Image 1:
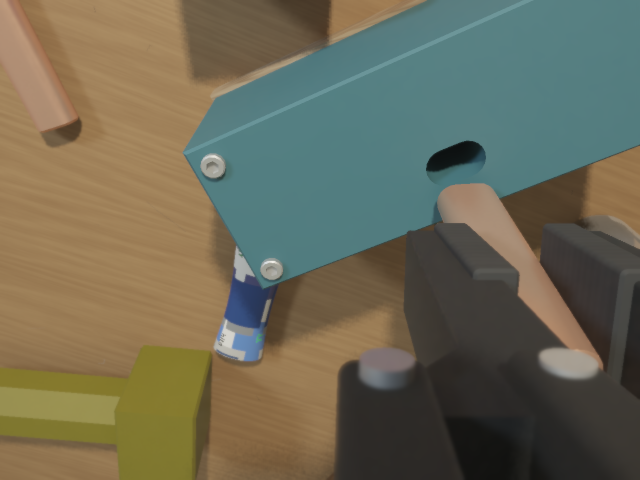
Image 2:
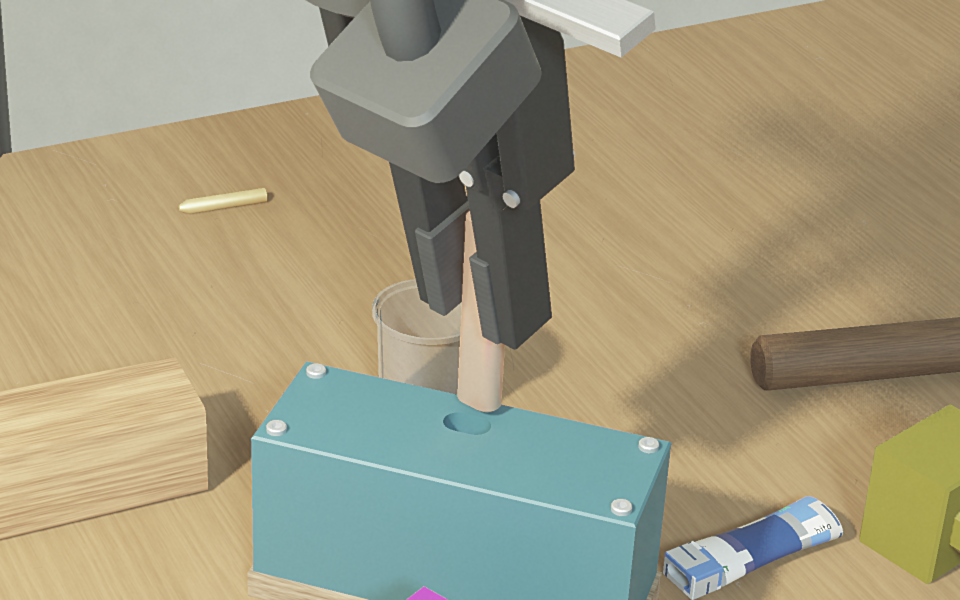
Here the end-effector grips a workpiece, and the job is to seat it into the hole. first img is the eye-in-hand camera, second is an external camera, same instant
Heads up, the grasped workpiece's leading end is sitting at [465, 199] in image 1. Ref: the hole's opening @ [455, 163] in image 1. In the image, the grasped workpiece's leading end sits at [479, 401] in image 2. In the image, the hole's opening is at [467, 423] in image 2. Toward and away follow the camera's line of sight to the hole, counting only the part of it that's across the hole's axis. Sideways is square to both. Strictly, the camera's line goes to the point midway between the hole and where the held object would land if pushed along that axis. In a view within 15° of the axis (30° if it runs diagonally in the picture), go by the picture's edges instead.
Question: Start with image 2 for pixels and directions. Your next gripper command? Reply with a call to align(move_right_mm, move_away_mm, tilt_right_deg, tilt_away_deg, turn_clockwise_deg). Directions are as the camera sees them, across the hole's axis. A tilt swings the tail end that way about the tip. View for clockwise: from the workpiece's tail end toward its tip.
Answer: align(-3.2, -8.1, 0, 0, -20)

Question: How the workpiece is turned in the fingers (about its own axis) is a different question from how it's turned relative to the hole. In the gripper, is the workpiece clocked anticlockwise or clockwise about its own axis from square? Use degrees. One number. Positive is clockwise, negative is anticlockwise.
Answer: -3.8

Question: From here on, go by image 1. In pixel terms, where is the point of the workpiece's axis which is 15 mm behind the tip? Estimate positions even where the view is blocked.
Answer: [480, 228]

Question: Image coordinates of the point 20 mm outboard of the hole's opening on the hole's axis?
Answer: [475, 198]

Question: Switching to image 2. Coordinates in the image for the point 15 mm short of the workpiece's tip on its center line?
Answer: [481, 359]

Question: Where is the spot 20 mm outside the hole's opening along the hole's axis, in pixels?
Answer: [469, 366]

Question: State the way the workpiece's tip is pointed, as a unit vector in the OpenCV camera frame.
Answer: [-0.04, 0.85, 0.53]

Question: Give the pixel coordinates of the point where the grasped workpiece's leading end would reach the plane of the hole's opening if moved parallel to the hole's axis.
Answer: [478, 408]

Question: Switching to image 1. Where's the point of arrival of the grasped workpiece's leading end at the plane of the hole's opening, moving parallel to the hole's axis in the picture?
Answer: [463, 195]

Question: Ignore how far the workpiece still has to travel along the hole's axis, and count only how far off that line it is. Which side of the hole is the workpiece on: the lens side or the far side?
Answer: the far side

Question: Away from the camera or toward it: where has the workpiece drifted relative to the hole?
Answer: Away from it
